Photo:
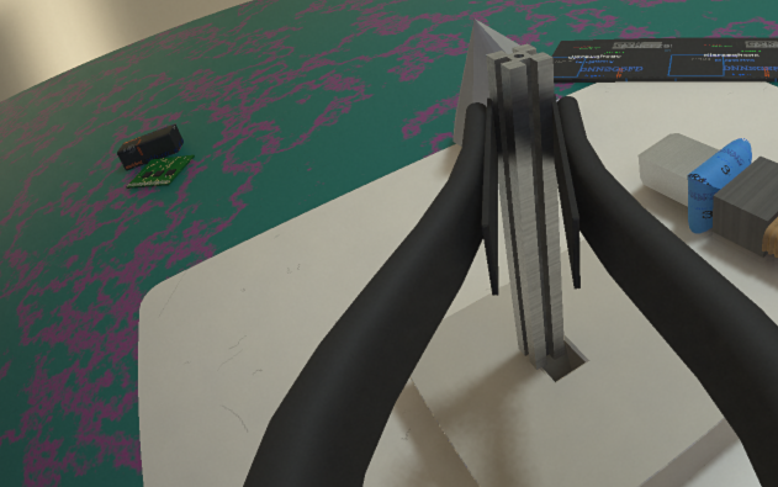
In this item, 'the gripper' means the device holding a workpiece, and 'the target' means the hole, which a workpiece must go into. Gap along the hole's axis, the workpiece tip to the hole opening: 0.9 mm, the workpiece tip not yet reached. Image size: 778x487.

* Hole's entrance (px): [559, 359]
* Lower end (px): [541, 351]
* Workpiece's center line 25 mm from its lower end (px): [536, 294]
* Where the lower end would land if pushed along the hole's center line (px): [542, 353]

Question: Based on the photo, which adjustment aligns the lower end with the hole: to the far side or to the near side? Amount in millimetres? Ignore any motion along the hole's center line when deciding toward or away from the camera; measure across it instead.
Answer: Near side, 3.8 mm

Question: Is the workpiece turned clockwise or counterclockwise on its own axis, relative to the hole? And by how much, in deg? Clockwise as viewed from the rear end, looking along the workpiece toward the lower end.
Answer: 0.0 degrees

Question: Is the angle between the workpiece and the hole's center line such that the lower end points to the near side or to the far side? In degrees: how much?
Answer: Near side, 0.1 degrees

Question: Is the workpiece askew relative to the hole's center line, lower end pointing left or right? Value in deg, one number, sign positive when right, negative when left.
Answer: -6.7

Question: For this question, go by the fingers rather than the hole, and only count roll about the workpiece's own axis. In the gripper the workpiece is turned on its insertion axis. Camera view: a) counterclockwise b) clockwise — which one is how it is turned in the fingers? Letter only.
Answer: a
